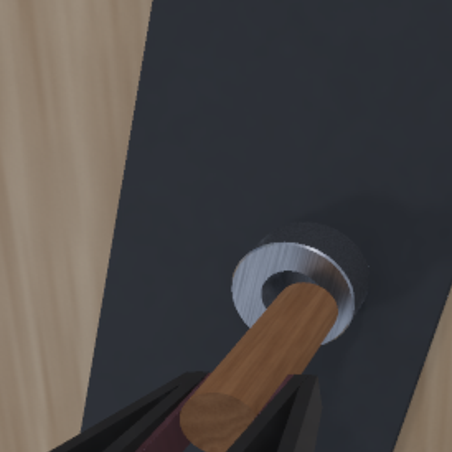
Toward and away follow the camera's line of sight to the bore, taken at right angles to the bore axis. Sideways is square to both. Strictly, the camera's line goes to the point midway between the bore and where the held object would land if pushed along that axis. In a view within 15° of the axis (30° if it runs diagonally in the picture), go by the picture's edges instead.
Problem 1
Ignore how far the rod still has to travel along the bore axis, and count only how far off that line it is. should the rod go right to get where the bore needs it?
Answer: no

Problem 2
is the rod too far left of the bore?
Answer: no
